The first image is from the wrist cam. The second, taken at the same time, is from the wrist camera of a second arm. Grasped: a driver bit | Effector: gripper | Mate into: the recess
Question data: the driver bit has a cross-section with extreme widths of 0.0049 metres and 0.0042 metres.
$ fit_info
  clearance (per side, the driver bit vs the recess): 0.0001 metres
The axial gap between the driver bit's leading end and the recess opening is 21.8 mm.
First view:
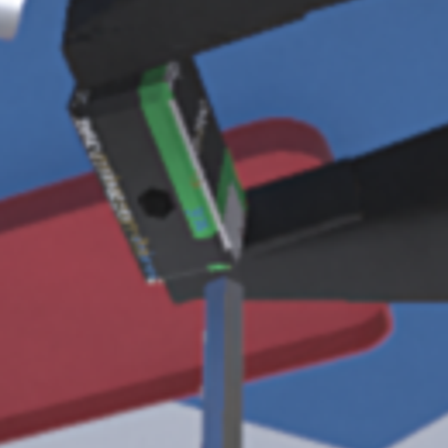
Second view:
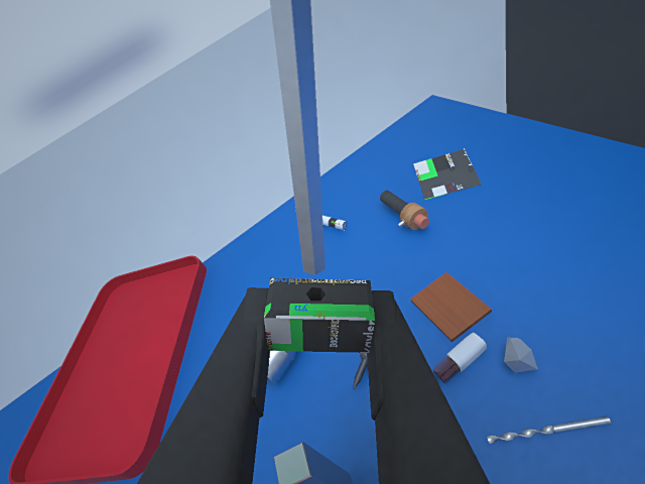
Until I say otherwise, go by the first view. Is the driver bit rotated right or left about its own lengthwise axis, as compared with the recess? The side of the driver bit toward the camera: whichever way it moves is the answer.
Right

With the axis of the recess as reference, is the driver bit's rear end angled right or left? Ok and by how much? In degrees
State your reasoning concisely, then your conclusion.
Tip at [223, 292]
20 mm back along its center line: [222, 415]
If it were straight, that would be at [202, 410]
The difference has a component of 19.9 px right
At about 9.61 px/mm, that's 19.9 / 9.61 = 2.1 mm
Its rear end leans asin(2.1 / 20) = 6° that way, so its tip points left
Answer: 6 deg right

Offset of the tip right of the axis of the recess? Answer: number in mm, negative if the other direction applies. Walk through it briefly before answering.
Tip at [223, 292], recess at [156, 203]
Gap along the axis ≈ 21.8 mm
Pushed straight in, it lands at [242, 185]
Its miss has a component of 80.7 px right
Scale that way ≈ 7.86 px/mm
Offset = 80.7 / 7.86 = 10.3 mm
Answer: 10.3

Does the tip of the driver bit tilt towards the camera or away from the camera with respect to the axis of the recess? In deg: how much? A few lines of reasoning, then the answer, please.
If it were straight, the driver bit would be seen about 38° from end-on
It's seen about 39° from end-on
Its rear end leans 39 - 38 = 1° away from the camera, so its tip points towards the camera
Answer: 1 deg towards

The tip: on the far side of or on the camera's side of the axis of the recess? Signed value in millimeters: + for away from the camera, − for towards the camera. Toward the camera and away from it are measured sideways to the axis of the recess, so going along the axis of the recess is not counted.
-5.6

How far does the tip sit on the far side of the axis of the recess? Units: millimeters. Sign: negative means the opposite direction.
-5.6
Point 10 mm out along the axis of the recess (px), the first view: [144, 249]
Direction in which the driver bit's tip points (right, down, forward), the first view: [0.00, -0.76, 0.65]
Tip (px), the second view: [313, 266]
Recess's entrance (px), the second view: [315, 294]
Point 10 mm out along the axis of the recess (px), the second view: [316, 266]
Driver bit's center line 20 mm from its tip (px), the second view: [306, 182]
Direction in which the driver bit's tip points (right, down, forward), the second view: [0.04, 0.69, 0.72]
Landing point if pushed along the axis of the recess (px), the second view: [313, 332]

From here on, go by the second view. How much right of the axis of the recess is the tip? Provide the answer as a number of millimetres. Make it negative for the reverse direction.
-0.5
